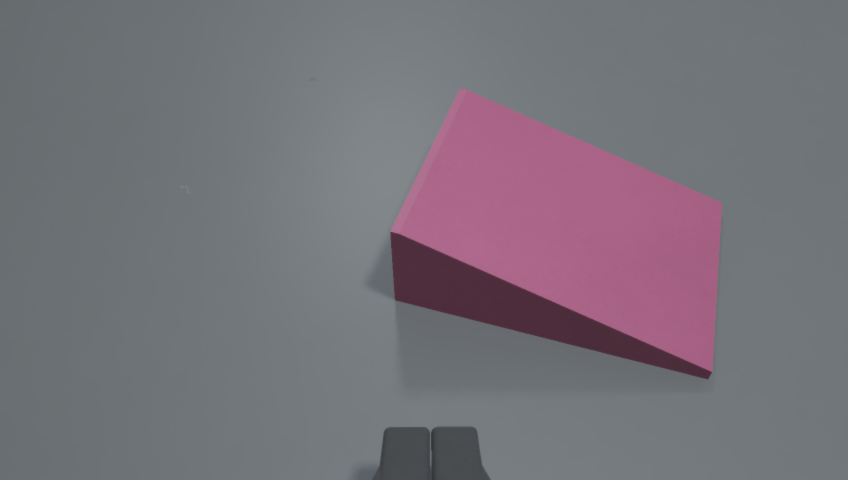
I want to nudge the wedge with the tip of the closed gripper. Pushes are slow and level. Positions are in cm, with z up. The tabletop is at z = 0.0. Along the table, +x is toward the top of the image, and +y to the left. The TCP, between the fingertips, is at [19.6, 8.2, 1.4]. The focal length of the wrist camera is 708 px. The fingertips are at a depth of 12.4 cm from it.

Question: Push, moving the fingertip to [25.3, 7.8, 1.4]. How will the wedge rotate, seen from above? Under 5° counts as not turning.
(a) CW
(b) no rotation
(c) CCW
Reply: a

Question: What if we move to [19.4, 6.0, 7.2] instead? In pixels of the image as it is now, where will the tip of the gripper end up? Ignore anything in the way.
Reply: [631, 275]

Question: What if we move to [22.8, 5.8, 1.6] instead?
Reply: [551, 320]

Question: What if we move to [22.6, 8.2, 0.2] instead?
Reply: [430, 369]

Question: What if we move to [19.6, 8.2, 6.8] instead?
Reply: [428, 281]
